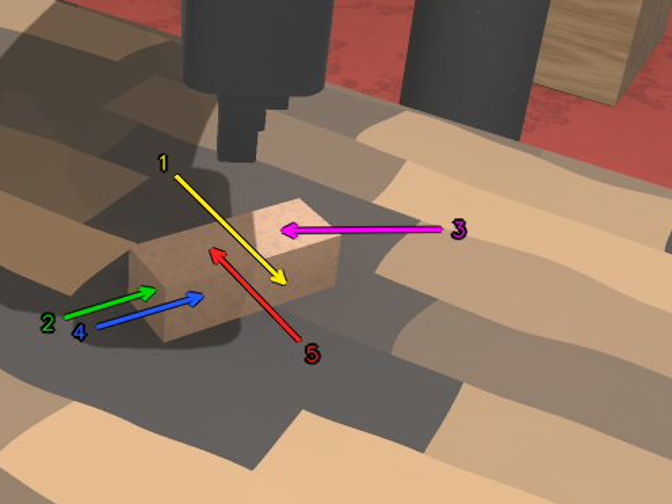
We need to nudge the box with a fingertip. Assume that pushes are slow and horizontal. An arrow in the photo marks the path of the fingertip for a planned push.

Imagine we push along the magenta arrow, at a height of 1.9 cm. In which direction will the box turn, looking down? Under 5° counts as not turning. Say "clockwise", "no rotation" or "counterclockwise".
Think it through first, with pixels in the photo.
The push goes from (440, 229) to (283, 230).
In the photo, it goes mostly left.
The center of mass is at (234, 266). Projected to the push's height, it's at (236, 250).
The push's line passes above the center of mass.
Pushing left, above the center of mass, turns it counterclockwise.
Answer: counterclockwise
